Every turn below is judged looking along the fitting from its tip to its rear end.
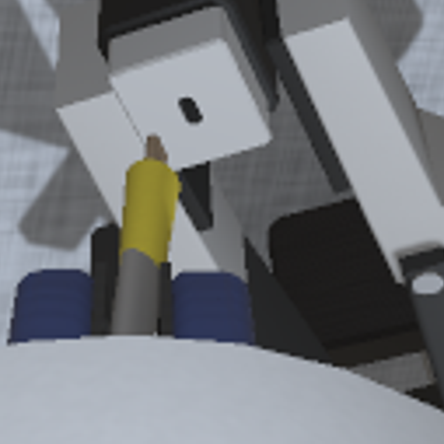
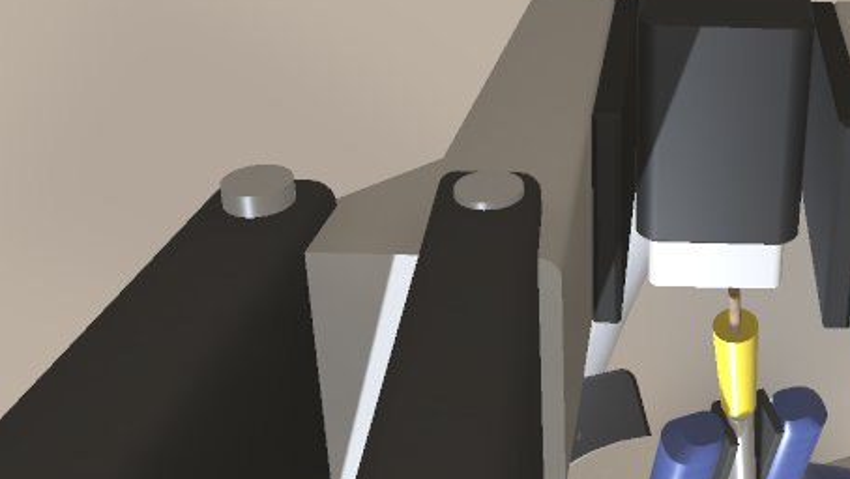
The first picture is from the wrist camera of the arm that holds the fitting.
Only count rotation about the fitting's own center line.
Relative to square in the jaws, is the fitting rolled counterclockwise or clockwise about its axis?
clockwise

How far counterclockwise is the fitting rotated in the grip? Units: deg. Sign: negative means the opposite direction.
-22.0
